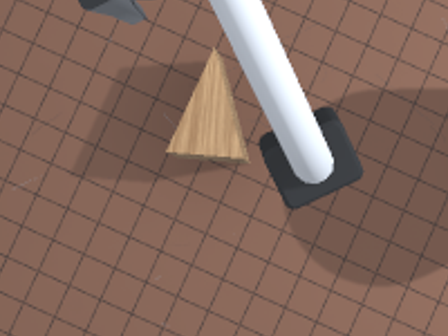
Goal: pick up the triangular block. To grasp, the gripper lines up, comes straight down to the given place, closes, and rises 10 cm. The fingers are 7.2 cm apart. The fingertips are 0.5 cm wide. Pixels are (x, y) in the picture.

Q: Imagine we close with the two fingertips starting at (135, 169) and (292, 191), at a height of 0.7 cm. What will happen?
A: The fingers miss it, and close on air.
